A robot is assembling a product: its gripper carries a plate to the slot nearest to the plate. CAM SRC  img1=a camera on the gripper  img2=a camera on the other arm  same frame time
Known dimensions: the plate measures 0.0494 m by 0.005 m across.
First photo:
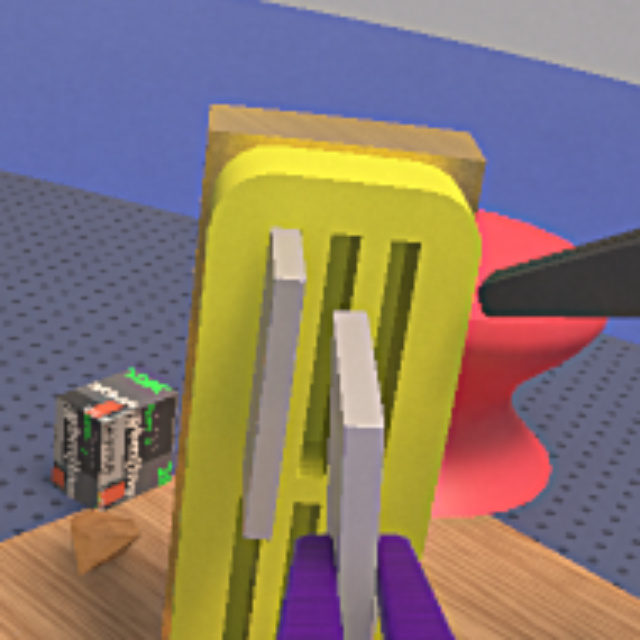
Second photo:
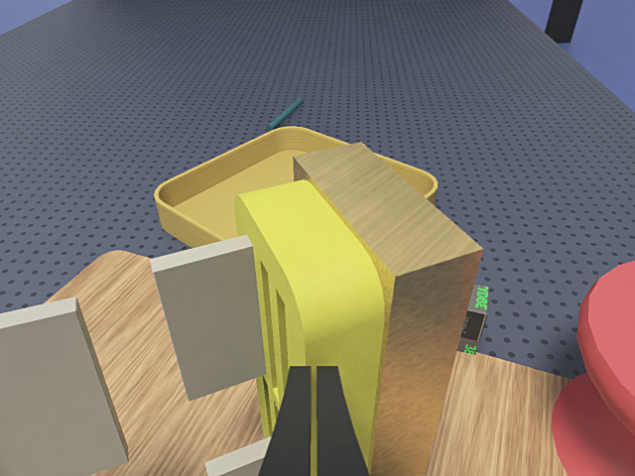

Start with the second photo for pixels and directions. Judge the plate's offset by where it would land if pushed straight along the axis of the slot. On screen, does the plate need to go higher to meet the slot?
No
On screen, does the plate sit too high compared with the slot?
Yes
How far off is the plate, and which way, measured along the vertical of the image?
1.3 mm toward the top
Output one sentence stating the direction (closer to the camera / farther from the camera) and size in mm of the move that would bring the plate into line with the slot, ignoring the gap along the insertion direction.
Move it 1.4 mm farther from the camera.
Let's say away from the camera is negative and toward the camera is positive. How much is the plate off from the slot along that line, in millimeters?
+1.4 mm
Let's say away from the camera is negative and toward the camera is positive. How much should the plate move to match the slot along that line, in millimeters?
-1.4 mm
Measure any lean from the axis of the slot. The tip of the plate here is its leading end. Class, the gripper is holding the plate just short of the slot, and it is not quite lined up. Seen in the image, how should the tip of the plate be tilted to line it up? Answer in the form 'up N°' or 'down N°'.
up 2°
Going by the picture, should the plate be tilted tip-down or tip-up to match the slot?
tip-up
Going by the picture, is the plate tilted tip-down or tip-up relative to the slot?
tip-down
